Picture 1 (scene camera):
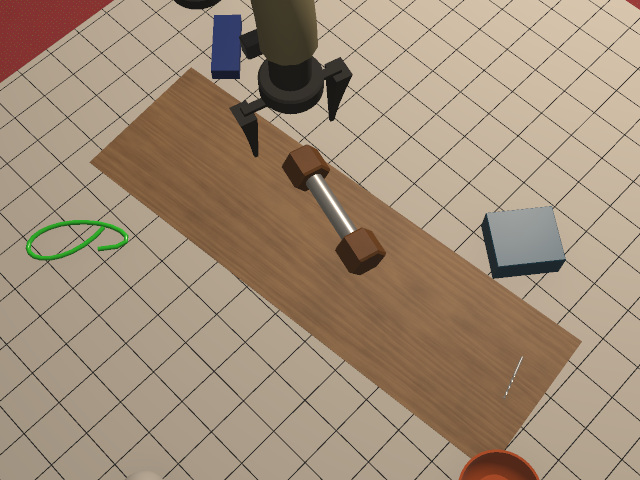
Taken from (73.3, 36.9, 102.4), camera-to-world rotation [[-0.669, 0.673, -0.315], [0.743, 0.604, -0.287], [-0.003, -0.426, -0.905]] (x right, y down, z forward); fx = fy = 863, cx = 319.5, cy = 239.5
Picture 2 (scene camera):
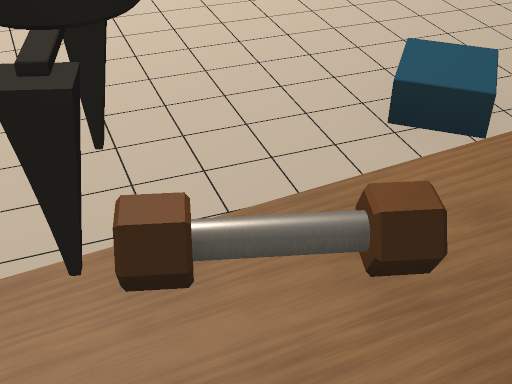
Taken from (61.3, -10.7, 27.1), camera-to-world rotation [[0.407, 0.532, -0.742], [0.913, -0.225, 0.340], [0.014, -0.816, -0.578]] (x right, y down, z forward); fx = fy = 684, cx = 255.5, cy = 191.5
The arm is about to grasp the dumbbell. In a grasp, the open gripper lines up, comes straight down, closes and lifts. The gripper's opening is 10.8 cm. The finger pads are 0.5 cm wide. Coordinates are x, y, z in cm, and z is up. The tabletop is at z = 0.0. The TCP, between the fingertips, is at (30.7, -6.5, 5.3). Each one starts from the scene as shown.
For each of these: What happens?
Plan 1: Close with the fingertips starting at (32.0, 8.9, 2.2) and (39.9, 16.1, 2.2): A finger catches its edge, and pushes it aside.
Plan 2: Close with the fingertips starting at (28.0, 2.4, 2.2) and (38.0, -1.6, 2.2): It swings in the fingers, since they grip too far from its center of mass.
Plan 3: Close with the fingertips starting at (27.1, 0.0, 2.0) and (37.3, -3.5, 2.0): It swings in the fingers, since they grip too far from its center of mass.
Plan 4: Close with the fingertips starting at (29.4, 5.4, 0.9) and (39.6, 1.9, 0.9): It's held firmly, and lifts cleanly.
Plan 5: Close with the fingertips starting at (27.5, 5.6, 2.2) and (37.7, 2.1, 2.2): It's held firmly, and lifts cleanly.
